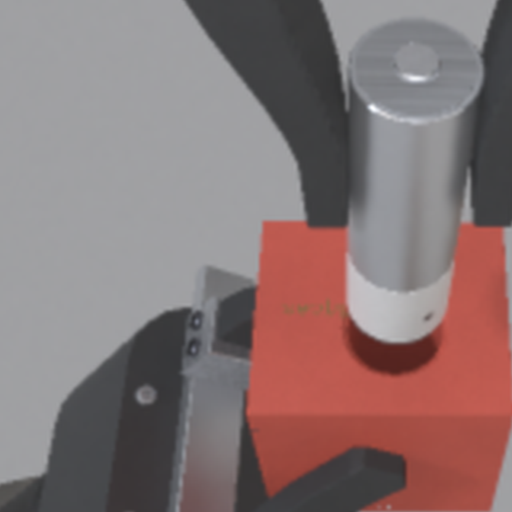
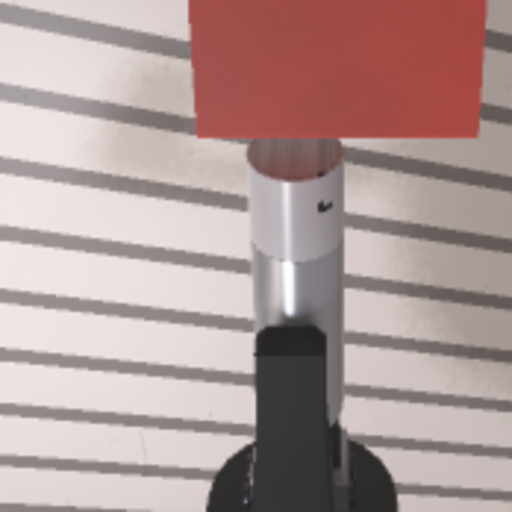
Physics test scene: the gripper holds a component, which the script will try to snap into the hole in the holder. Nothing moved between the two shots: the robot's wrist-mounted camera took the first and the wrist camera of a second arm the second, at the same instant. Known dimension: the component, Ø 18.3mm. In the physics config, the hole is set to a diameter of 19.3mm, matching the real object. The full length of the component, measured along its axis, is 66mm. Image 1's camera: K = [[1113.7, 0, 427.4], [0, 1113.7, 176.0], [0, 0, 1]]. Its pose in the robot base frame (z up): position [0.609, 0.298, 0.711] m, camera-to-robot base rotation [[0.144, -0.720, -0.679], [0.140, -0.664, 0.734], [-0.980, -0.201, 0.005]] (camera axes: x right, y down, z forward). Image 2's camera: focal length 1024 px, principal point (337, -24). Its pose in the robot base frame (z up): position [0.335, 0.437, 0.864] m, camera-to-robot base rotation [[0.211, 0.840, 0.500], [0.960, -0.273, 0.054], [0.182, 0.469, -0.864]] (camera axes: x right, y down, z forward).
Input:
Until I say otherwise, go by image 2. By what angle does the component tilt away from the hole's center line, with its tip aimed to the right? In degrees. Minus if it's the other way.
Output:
0
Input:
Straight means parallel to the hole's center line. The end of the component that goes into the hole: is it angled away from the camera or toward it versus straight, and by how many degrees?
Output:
Toward the camera, 2°
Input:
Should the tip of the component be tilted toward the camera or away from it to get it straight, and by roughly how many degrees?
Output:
Away from the camera, 2°
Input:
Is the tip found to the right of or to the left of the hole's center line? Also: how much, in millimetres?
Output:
5 mm left
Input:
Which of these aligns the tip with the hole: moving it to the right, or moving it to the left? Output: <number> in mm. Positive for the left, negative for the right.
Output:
-5
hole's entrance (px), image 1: (395, 326)
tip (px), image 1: (397, 297)
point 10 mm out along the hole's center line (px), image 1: (396, 303)
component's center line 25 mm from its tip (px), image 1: (403, 224)
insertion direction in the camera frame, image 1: [-0.03, 0.56, 0.83]
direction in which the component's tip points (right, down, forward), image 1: [-0.06, 0.56, 0.82]
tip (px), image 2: (295, 150)
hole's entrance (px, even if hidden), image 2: (319, 51)
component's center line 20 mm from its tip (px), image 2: (297, 235)
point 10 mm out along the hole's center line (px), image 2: (319, 99)
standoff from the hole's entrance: 21 mm
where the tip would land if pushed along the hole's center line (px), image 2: (293, 51)
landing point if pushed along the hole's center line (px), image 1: (396, 347)
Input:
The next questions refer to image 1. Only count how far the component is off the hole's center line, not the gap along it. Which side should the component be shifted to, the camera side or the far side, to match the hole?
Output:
The far side, 5 mm.
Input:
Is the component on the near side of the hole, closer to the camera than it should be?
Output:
Yes
